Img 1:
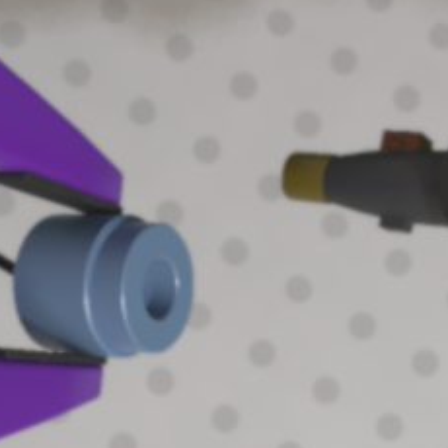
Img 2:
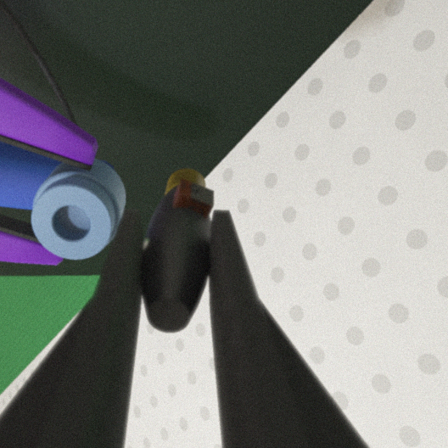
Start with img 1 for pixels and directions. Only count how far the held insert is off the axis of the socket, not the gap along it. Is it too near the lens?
No
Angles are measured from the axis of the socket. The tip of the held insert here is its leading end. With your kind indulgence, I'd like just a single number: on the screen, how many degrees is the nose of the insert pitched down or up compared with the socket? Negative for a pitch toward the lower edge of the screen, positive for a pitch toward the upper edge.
+6°
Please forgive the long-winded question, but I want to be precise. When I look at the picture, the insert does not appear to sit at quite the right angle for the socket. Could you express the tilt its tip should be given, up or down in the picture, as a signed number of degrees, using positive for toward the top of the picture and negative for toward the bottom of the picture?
-6°
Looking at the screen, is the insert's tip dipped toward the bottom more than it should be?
No
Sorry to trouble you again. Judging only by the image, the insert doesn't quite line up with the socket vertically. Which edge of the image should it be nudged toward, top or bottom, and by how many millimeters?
Bottom, 21.4 mm
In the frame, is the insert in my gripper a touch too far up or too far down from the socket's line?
up
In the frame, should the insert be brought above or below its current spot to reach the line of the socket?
Below
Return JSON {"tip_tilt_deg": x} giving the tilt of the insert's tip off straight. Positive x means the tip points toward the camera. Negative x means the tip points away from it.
{"tip_tilt_deg": -3}
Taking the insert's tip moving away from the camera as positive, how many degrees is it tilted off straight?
3°
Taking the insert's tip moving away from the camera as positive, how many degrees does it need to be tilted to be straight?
-3°
